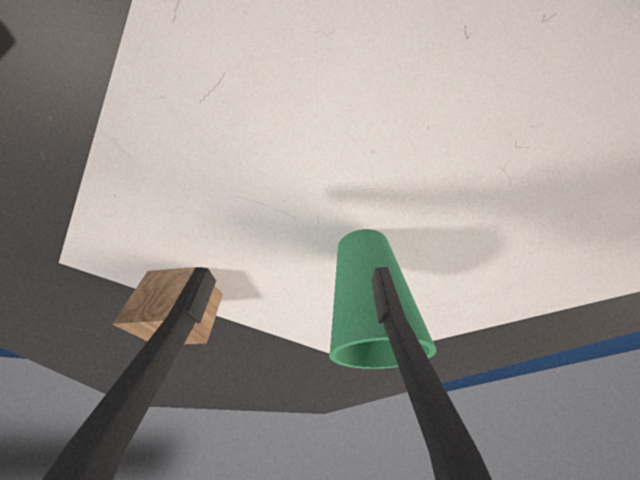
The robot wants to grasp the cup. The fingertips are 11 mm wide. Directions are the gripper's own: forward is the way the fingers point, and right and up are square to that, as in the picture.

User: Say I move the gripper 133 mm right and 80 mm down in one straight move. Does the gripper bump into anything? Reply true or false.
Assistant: true

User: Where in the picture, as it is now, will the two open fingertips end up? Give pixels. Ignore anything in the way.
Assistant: [435, 336] and [538, 336]

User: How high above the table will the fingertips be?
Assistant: 67 mm
